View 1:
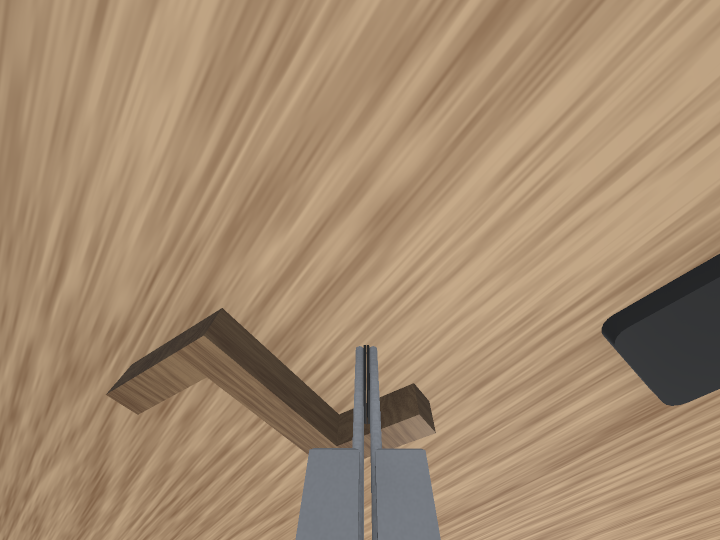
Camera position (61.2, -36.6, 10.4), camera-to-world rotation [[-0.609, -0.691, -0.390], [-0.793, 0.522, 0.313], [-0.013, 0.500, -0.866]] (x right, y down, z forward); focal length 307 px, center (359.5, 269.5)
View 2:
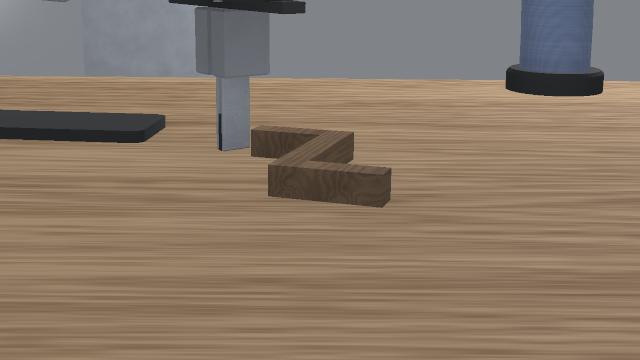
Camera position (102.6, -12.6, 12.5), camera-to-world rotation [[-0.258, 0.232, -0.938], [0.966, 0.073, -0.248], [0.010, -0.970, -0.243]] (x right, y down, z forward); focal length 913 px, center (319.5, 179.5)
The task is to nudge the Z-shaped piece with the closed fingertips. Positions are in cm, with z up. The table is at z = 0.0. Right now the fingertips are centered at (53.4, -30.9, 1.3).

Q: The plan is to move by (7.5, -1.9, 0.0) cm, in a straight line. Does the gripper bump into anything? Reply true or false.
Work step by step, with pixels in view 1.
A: Path of the gripper's tip: (366, 361) to (266, 190)
Height above the table: 1.3 cm to 1.3 cm
Nothing is in the way.
Answer: false

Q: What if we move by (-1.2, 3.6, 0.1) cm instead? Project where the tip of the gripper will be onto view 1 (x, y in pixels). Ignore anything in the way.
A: (320, 412)
